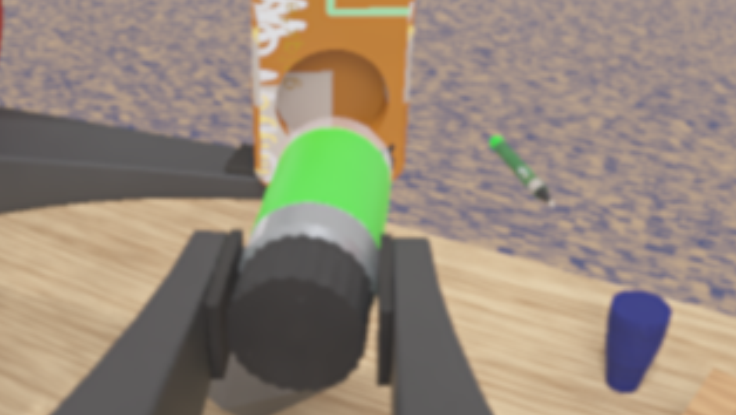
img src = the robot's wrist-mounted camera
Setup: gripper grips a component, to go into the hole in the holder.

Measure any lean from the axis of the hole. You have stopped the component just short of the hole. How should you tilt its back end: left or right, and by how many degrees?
Right, 12°

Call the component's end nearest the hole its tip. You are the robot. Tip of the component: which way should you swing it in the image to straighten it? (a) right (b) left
b

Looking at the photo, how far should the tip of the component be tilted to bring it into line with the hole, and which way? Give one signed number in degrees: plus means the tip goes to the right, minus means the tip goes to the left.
-12°

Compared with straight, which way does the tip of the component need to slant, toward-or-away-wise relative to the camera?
Toward the camera

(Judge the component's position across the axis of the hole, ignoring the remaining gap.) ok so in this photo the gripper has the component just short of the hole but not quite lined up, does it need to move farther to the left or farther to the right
farther to the right

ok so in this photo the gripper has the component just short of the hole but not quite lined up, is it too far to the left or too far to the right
too far to the left

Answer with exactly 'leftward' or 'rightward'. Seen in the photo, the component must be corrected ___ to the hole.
rightward
